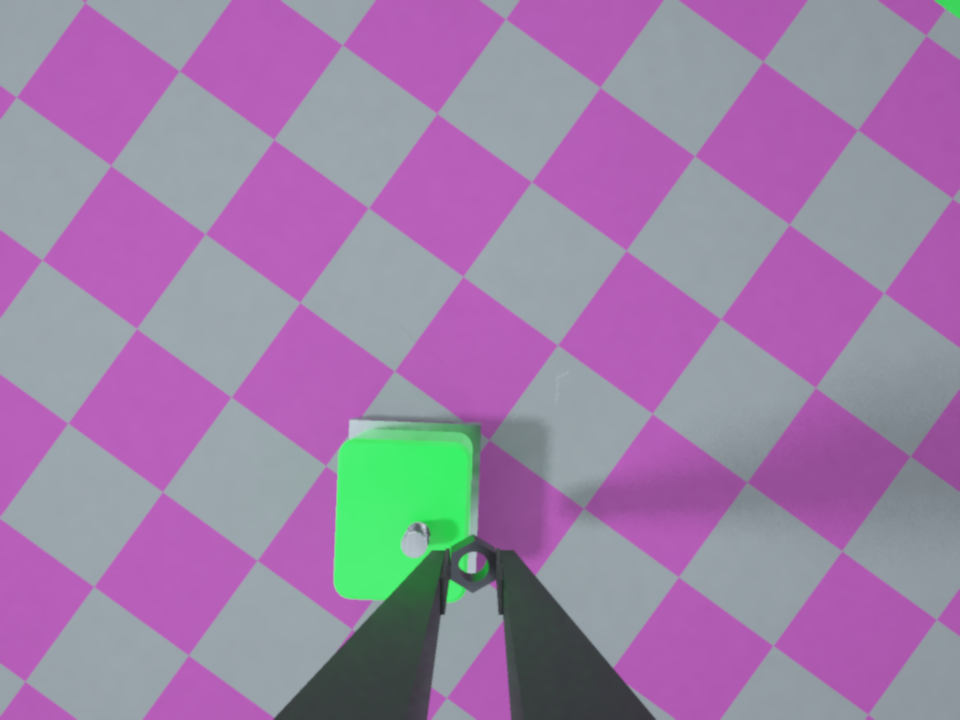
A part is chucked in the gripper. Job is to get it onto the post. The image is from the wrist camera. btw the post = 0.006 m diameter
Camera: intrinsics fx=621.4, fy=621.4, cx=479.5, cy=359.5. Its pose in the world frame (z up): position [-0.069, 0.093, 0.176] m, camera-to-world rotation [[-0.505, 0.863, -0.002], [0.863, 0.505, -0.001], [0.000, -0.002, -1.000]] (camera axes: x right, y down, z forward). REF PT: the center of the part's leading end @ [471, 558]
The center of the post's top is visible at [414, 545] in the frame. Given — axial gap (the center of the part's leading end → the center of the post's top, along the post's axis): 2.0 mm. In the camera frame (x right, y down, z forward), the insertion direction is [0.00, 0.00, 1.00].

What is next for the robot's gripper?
Tilt the part's tail end 4.8° left, pivoting on its leading end. Shift the part 13.0 mm left. Then slide it straight on.

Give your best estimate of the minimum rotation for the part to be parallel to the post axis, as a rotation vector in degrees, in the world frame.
[5, 1, 0]

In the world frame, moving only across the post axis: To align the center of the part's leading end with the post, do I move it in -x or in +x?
+x

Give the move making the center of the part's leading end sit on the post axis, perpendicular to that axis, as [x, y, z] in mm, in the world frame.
[4.5, -12.3, 0.0]

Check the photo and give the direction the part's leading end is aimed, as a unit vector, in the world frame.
[0.02, -0.08, -1.00]
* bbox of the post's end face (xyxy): [400, 532, 427, 558]
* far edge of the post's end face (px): [411, 558]
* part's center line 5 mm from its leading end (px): [473, 566]
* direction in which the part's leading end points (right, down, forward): [-0.08, -0.02, 1.00]
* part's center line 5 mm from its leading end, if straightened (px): [471, 566]
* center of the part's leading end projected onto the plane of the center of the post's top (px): [472, 555]
